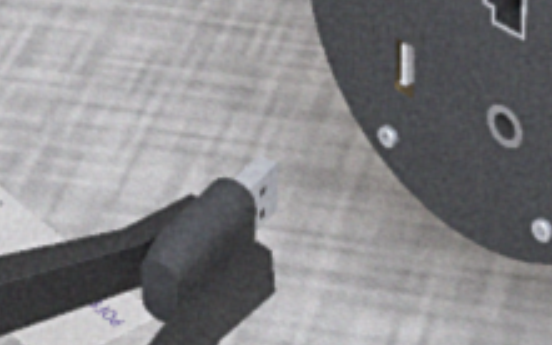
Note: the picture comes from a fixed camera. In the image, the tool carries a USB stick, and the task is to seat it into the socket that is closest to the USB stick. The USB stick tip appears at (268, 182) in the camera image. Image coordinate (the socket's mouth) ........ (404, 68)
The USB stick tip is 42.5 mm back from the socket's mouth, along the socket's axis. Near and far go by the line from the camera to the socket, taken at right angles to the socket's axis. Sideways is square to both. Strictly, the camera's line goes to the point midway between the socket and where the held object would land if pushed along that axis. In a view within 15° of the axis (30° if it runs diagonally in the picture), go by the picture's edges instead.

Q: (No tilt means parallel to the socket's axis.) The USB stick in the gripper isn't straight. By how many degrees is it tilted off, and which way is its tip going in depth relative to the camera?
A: 11°, tip away from the camera

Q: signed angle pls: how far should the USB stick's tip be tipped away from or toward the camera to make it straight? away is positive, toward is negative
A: -11°

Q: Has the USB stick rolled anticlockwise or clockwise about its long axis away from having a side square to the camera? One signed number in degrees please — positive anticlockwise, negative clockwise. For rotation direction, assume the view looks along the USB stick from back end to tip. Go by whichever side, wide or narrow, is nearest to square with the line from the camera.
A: 33

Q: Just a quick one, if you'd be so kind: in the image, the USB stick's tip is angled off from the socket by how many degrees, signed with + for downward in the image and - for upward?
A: -12°

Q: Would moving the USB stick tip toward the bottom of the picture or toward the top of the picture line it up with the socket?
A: up

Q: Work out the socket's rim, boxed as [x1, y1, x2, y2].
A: [395, 37, 413, 99]

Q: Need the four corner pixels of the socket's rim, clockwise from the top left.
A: (395, 37), (413, 47), (413, 99), (395, 88)

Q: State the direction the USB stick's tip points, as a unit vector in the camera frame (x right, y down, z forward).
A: [0.55, -0.46, 0.70]

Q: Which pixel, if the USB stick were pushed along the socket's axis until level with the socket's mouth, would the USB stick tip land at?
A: (425, 95)

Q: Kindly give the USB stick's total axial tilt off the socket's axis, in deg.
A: 16°
